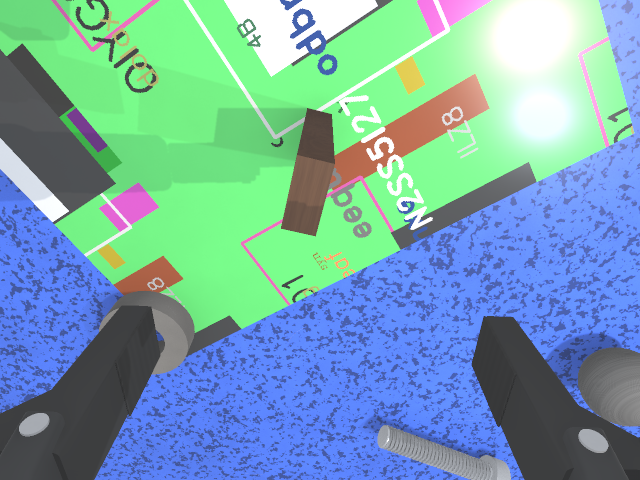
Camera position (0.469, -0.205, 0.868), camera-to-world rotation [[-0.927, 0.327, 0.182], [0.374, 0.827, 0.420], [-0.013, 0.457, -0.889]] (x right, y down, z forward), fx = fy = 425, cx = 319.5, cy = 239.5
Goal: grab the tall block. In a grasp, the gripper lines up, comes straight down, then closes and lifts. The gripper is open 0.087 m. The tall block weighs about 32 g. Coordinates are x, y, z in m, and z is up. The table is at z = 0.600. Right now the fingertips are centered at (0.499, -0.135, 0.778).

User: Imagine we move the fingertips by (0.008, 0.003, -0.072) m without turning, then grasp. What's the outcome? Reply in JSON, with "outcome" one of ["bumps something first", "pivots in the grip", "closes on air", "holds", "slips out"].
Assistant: {"outcome": "closes on air"}

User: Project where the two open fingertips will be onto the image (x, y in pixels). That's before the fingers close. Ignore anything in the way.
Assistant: (204, 232) and (407, 238)
